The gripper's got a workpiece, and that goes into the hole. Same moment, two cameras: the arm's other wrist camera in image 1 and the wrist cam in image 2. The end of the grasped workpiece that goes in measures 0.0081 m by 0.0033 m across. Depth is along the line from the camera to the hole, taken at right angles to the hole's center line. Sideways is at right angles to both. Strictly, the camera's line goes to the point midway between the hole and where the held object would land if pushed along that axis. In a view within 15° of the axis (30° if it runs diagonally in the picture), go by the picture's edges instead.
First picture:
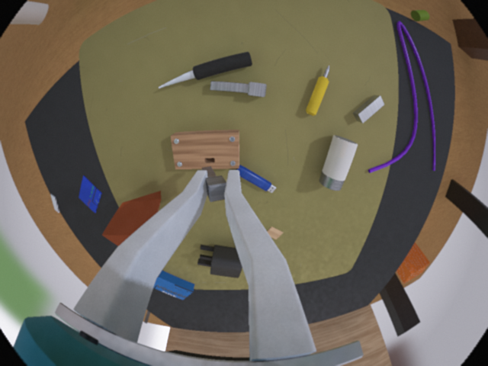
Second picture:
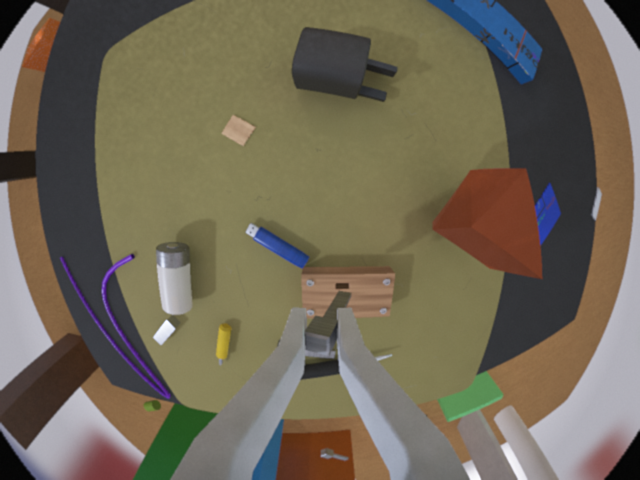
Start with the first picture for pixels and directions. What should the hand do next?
Swing the workpiece's back end 16° left and 13° away from the camera, pivoting on its tip. Shift the workpiece 0.8 mm left and 1.7 mm towards the camera. Then push it straight in.
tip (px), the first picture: (206, 168)
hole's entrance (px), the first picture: (209, 160)
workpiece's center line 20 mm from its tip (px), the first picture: (210, 177)
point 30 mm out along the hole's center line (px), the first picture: (202, 174)
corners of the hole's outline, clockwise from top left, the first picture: (204, 158), (214, 158), (214, 162), (204, 162)
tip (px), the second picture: (344, 293)
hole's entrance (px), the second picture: (342, 286)
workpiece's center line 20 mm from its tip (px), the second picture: (334, 312)
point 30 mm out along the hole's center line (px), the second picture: (347, 310)
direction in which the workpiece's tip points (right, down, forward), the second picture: [0.35, -0.28, 0.89]
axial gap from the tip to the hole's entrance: 14.3 mm
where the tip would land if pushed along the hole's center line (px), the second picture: (342, 283)
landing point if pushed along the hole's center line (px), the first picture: (209, 162)
